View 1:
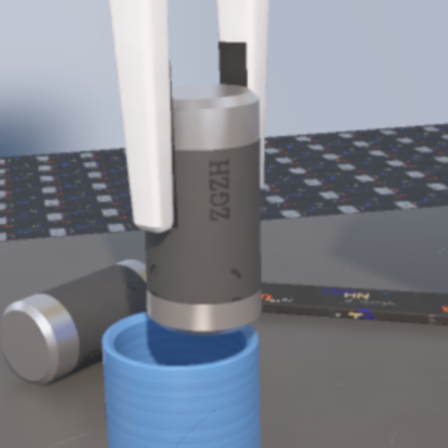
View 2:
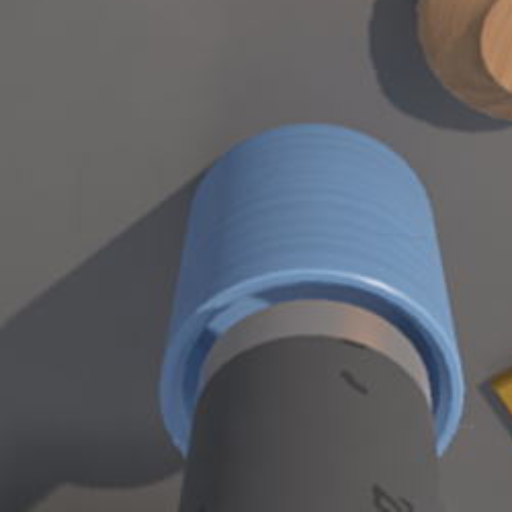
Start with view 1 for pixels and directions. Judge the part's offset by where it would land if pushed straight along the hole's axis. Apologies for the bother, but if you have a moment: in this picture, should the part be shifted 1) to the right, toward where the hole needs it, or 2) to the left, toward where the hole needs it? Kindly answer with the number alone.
2

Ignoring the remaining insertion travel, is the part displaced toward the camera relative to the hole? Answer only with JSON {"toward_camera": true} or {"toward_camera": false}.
{"toward_camera": true}

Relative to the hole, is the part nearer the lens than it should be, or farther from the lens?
Nearer
